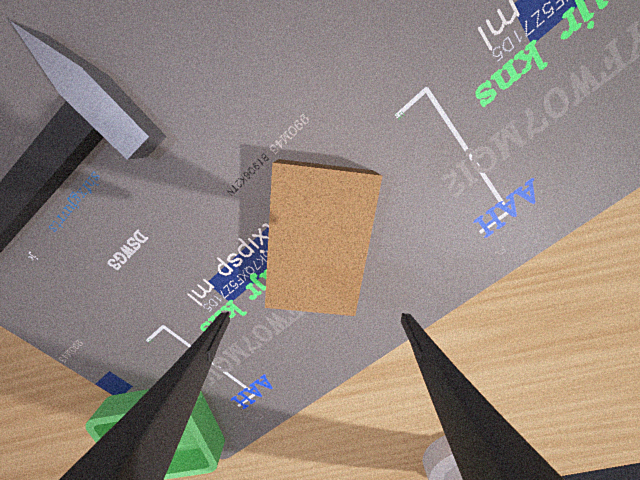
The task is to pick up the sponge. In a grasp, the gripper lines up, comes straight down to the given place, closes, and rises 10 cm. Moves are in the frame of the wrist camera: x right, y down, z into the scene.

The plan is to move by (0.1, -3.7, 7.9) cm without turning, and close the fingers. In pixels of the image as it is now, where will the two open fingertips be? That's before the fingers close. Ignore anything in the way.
(266, 235) and (370, 236)

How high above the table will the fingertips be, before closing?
1.7 cm

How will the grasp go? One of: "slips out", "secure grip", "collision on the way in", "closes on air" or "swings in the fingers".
secure grip
